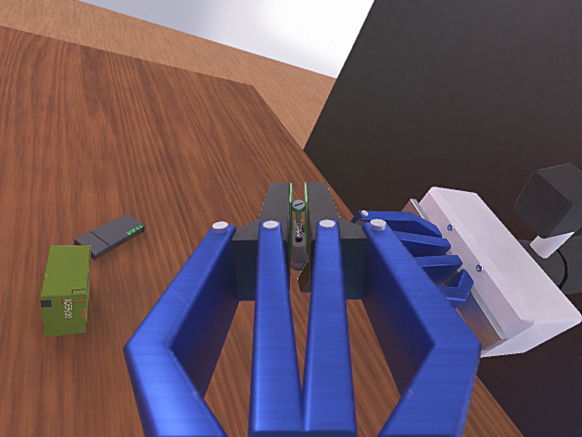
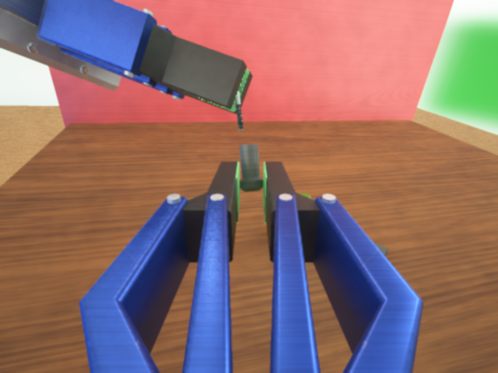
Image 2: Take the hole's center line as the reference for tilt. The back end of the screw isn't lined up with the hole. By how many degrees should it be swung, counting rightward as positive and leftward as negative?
+2.9°
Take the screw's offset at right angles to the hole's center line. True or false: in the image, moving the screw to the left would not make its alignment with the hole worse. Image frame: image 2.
False
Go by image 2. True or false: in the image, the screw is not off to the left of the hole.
False
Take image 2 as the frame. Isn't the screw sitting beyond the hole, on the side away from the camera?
Yes
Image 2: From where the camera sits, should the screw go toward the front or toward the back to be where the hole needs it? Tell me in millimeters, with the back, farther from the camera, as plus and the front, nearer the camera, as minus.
-1 mm
